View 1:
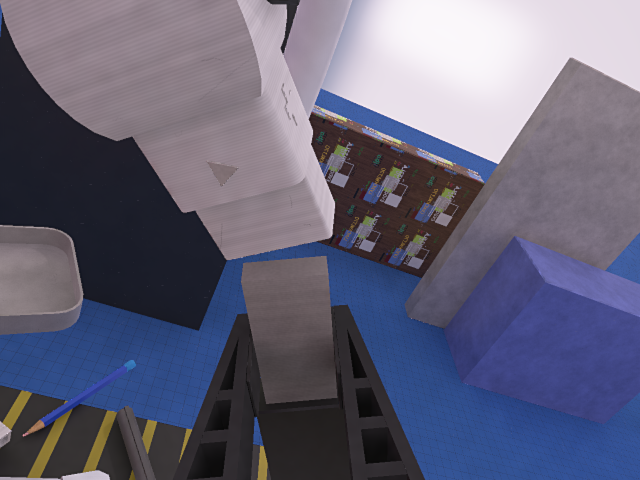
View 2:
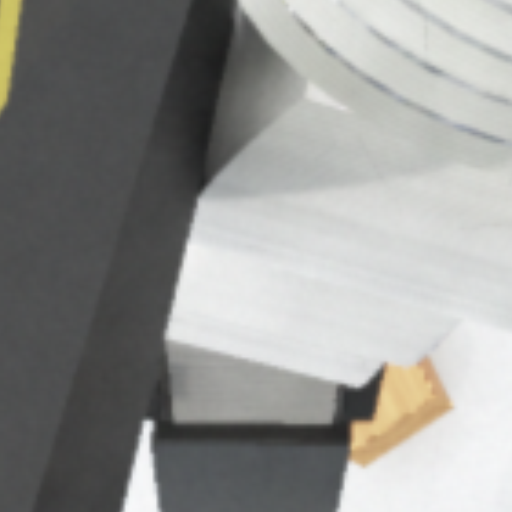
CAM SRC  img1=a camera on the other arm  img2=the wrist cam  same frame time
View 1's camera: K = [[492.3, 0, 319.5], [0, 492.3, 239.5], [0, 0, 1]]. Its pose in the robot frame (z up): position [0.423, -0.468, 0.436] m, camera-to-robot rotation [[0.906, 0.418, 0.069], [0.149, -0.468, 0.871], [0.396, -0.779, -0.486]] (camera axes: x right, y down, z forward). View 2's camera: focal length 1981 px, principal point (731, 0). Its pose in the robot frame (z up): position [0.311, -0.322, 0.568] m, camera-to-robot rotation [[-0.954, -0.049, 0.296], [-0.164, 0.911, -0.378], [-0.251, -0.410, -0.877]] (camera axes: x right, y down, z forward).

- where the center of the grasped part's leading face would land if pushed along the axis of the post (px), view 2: (257, 323)
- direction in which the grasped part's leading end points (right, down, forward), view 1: [0.33, 0.73, 0.60]
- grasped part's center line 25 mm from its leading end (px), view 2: (332, 212)
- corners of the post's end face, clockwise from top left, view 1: (243, 262), (326, 255), (328, 274), (241, 281)
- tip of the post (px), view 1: (284, 268)
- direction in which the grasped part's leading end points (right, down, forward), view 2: [-0.47, 0.48, 0.74]
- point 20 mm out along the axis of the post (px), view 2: (261, 217)
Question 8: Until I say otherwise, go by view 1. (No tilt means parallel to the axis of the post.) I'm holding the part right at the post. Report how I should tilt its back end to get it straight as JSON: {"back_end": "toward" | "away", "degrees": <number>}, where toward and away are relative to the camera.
{"back_end": "away", "degrees": 2}
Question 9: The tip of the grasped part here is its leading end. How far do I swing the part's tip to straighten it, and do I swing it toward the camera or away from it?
2°, toward the camera
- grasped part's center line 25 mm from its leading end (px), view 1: (235, 143)
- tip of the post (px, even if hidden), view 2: (259, 281)
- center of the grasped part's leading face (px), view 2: (258, 302)
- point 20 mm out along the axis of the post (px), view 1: (274, 196)
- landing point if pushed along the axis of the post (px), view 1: (284, 256)
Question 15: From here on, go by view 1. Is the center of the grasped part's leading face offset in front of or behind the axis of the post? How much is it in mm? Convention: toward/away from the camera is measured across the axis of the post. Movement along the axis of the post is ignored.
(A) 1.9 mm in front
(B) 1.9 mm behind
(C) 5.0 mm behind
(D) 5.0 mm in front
C
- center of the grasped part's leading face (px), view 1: (281, 231)
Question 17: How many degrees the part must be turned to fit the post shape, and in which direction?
9° counterclockwise
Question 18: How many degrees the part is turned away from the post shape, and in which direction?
9° clockwise
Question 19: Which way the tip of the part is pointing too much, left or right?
It points too much to the right.
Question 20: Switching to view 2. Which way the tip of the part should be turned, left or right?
It should be turned to the right.
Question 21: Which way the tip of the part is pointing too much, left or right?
It points too much to the left.
